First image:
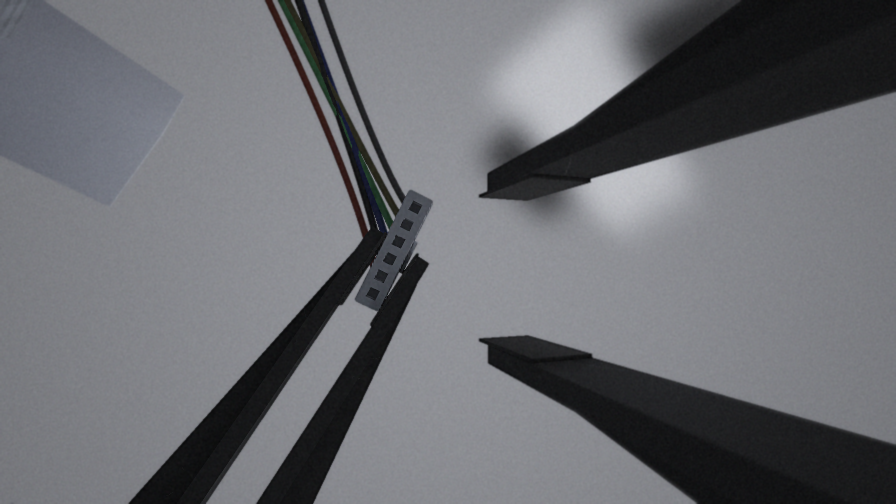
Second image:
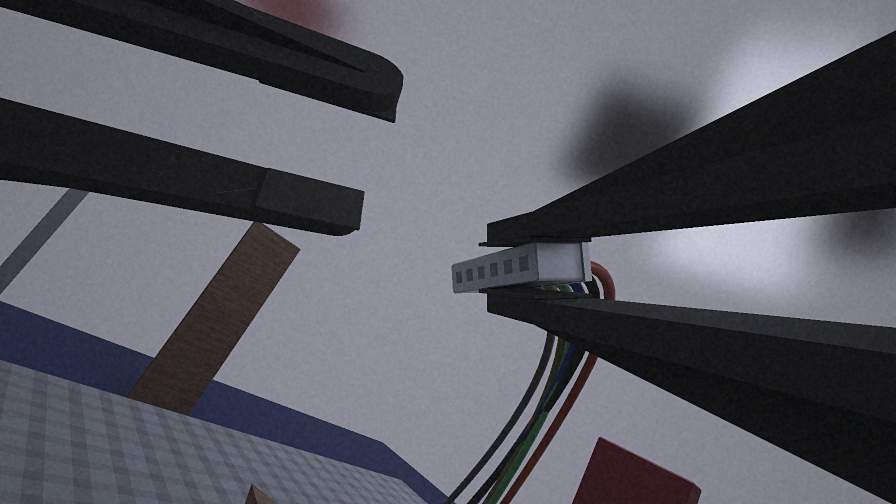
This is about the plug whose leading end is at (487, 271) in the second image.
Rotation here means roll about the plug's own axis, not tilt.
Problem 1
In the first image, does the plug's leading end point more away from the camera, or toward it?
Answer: toward
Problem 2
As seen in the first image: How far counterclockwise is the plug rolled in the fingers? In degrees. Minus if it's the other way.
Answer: 7
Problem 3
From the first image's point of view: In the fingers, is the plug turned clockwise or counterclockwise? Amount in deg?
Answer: counterclockwise, 7°
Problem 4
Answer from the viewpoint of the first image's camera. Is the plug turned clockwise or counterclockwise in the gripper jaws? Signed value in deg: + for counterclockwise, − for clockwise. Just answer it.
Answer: 7
